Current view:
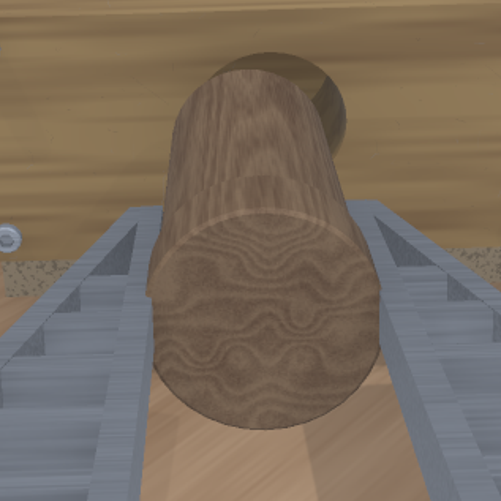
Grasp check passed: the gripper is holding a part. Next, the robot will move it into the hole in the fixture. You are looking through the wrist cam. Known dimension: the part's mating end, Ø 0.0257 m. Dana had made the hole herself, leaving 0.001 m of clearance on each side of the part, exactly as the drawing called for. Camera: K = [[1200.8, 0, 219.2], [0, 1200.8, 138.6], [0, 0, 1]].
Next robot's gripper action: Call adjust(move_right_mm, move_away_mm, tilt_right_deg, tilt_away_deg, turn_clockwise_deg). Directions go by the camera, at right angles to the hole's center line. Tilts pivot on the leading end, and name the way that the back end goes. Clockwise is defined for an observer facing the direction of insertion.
adjust(4.0, 2.1, 0, 10, 0)
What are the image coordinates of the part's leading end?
x=248, y=143
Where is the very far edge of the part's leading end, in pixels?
x=255, y=214
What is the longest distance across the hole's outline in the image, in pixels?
155 px
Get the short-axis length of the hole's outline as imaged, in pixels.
139 px
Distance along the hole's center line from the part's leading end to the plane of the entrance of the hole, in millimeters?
11 mm
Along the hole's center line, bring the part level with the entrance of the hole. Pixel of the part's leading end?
x=245, y=115
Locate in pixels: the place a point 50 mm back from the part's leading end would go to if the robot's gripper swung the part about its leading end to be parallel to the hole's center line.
x=262, y=314
